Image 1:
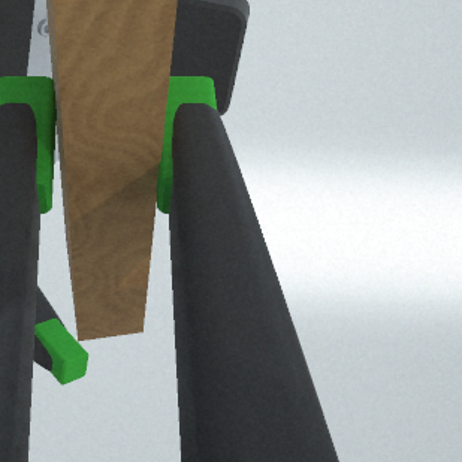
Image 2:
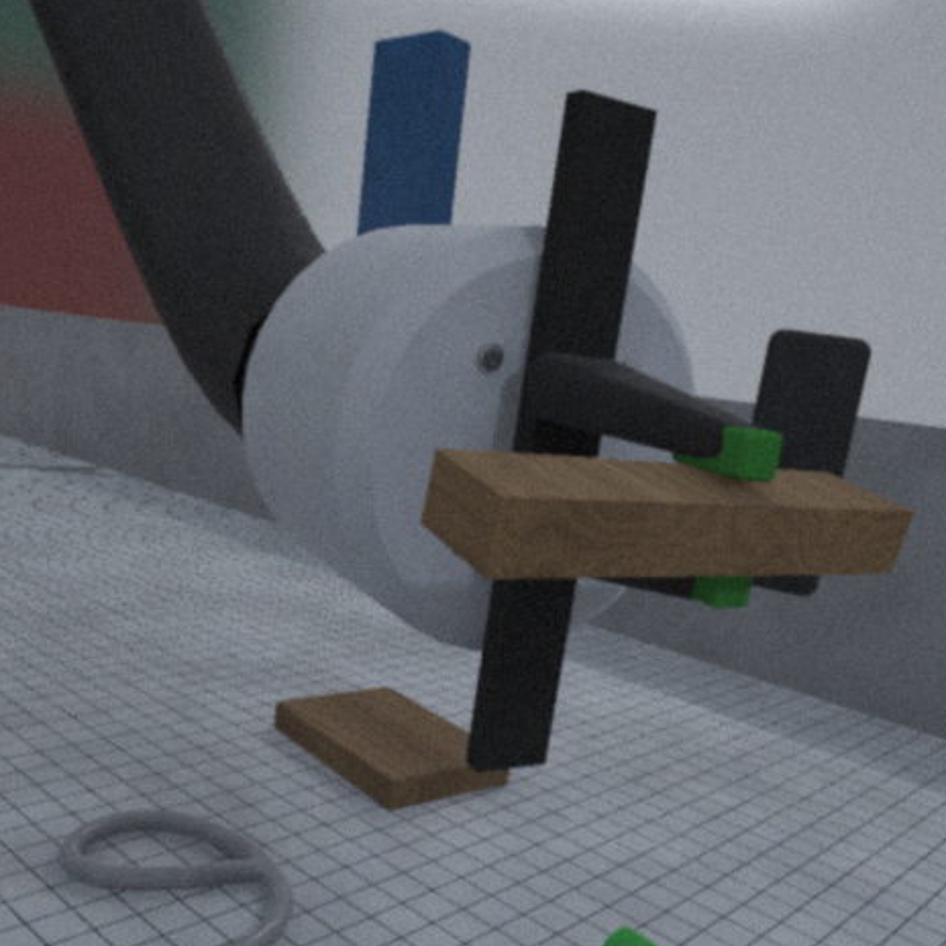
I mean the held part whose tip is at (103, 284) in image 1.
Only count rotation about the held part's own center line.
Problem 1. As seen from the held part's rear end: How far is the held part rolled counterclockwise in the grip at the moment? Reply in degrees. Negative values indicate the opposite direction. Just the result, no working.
8.0
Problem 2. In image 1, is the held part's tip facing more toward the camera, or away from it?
away
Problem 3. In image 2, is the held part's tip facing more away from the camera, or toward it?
toward
